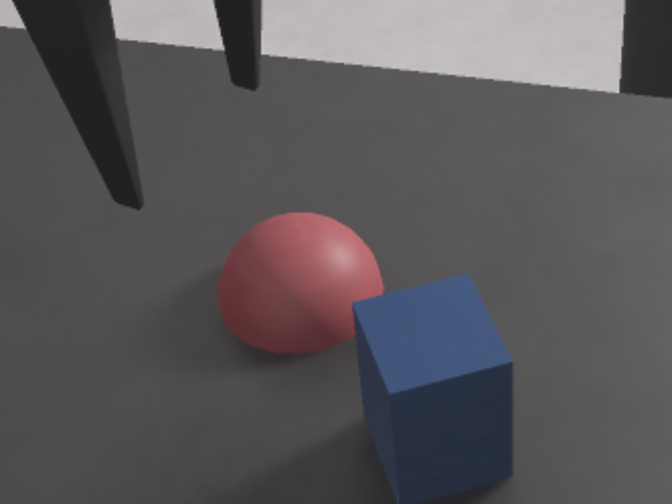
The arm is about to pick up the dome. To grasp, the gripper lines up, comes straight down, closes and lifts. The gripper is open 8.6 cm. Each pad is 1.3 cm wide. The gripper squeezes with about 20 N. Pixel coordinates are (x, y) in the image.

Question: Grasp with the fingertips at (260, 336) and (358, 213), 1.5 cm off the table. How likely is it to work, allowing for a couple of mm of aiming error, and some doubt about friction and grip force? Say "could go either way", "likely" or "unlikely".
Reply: could go either way
